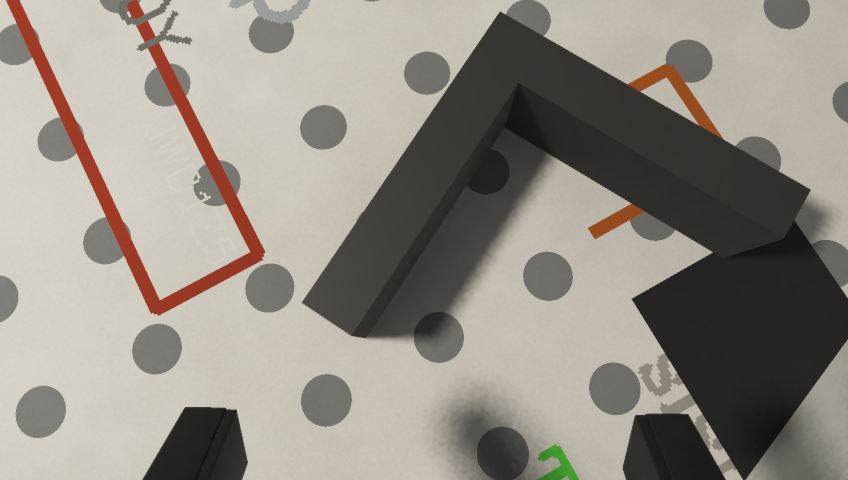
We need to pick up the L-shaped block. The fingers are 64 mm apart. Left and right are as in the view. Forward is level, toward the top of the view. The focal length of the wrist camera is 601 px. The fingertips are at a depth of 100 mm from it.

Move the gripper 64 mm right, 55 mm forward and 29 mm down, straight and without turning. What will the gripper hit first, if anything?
Nothing

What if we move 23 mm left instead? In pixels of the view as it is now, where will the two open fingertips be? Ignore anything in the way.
[106, 435] and [487, 440]
